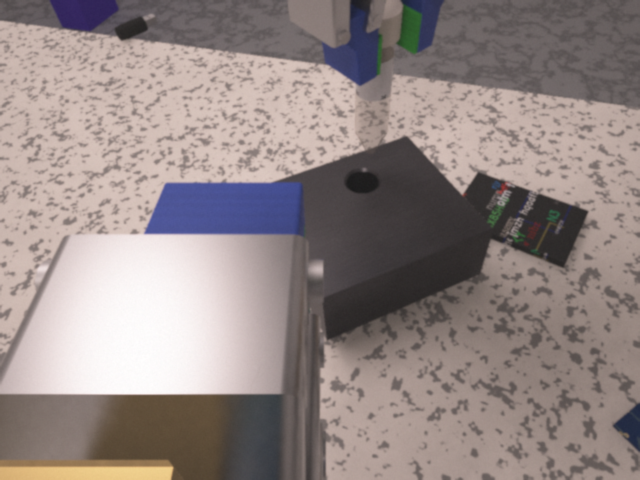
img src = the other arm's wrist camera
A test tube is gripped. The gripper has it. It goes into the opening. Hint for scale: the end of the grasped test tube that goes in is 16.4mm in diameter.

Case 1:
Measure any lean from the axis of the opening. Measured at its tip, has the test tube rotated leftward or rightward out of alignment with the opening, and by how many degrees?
Leftward, 1.7°

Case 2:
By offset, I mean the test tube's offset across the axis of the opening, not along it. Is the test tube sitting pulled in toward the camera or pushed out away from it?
Pushed out away from the camera, 8 mm.

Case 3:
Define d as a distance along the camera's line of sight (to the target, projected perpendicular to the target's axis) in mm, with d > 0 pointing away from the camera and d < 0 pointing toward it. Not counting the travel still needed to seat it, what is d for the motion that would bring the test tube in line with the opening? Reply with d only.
-8

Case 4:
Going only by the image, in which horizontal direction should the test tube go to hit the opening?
Leftward

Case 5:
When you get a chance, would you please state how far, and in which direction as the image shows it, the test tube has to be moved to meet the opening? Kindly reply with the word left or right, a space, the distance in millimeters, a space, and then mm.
left 4 mm

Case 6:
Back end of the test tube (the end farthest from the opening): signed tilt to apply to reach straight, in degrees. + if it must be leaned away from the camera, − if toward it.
4.3°

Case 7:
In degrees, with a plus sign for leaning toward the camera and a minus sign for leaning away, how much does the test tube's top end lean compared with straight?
+4.3°
